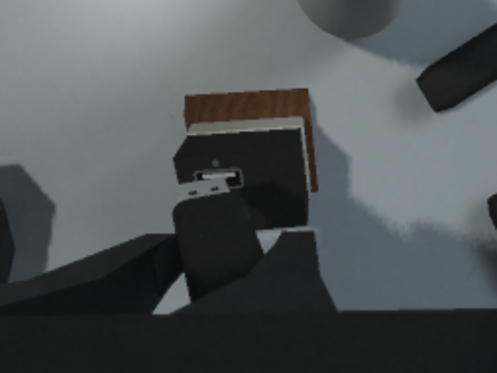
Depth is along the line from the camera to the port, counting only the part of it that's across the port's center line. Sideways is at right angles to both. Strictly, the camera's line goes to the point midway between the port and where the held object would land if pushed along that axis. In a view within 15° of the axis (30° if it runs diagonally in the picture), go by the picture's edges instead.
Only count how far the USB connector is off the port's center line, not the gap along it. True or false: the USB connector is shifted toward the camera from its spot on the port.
True
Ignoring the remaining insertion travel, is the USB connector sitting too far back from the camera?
No.
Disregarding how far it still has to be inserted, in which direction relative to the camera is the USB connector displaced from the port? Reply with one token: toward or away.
toward
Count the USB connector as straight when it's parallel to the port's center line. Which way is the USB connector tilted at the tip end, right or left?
Left
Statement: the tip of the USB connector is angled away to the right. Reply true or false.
false
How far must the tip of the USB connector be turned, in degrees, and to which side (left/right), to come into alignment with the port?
18.7 degrees, right
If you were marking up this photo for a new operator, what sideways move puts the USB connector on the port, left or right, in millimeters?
Right, 3 mm
